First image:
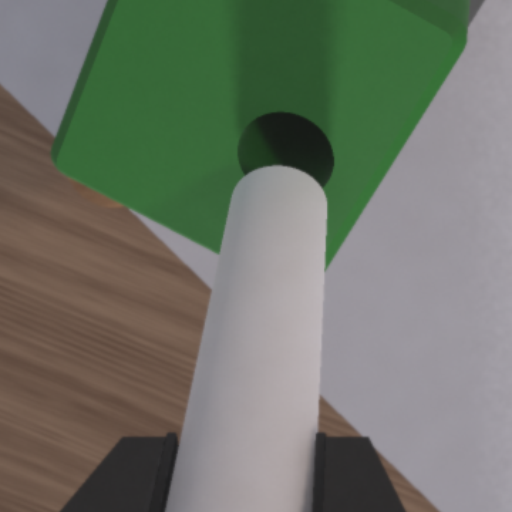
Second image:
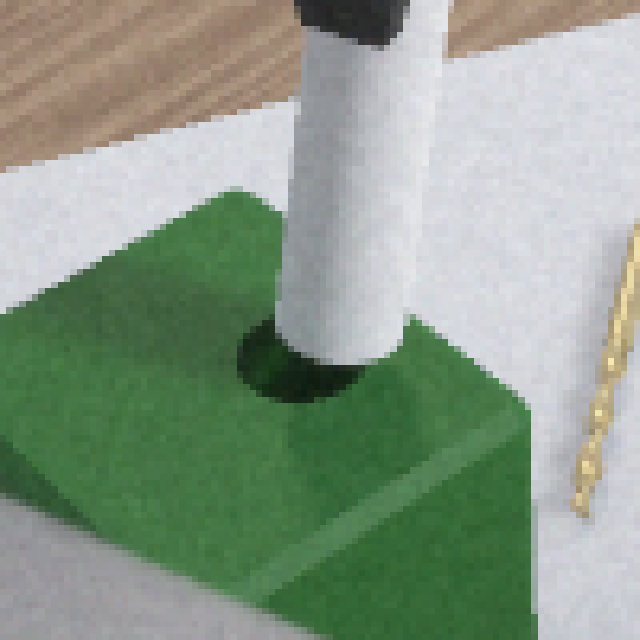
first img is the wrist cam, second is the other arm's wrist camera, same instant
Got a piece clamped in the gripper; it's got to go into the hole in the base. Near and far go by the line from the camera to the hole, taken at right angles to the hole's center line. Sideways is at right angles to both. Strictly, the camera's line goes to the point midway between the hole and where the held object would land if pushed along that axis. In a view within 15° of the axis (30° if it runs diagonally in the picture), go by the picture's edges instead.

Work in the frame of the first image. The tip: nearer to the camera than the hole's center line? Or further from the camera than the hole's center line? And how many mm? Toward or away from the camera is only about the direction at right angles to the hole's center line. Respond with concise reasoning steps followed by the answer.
The first image: tip at (279, 200), hole at (285, 157)
The second image: tip at (338, 332), hole at (302, 355)
Let g be the gap along the axis, d the offset away from the first image's camera, and s the offset to the right in the first image
s ≈ 1.9 mm
In the first image it looks 5.6 mm out along the axis: 0.5 g + 0.87 d - 0.01 s = 5.6
In the second image it looks 1.9 mm out along the axis: 0.73 g - 0.55 d + 0.41 s = 1.9
Solving: g = 4.5 mm, d = 3.9 mm
Answer: 3.9 mm further

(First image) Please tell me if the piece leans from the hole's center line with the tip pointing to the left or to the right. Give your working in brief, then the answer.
Tip at (279, 200)
30 mm back along its center line: (258, 370)
If it were straight, that would be at (213, 343)
The difference has a component of 52.3 px to the right
At about 9.57 px/mm, that's 52.3 / 9.57 = 5.5 mm
Its tail end leans asin(5.5 / 30) = 11° that way, so its tip points to the left
Answer: left

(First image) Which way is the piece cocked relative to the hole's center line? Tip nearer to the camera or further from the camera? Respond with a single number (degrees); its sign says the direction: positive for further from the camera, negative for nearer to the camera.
-3

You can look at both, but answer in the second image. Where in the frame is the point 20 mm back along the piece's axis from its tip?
(358, 167)

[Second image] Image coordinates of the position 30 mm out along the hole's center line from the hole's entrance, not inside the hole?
(277, 123)

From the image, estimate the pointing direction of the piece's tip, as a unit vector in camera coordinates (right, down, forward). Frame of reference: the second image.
[-0.09, 0.84, 0.54]

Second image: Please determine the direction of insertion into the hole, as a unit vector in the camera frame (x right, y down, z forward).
[0.07, 0.79, 0.61]

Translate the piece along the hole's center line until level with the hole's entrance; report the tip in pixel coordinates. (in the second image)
(341, 365)

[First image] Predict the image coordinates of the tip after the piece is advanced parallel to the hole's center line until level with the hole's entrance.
(287, 185)

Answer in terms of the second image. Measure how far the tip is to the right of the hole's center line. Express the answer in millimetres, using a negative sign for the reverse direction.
3.9

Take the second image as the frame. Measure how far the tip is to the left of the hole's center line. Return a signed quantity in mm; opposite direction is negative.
-3.9
